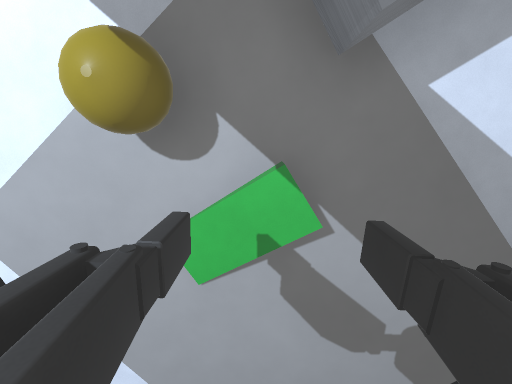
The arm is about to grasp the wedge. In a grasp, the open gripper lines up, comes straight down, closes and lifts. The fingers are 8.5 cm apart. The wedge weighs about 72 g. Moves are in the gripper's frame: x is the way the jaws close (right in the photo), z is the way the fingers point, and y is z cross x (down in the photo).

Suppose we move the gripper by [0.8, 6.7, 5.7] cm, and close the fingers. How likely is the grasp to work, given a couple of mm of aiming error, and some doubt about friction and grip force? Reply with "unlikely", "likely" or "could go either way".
unlikely

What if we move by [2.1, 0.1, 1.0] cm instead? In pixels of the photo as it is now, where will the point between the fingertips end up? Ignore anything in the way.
[313, 233]

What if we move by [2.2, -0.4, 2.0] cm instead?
[312, 217]

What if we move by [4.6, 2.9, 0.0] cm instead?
[360, 292]

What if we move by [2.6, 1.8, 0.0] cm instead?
[324, 271]

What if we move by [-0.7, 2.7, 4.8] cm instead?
[260, 242]

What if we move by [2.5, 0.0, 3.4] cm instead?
[311, 216]

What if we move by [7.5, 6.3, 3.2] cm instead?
[375, 306]

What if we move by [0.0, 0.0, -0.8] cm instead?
[277, 244]
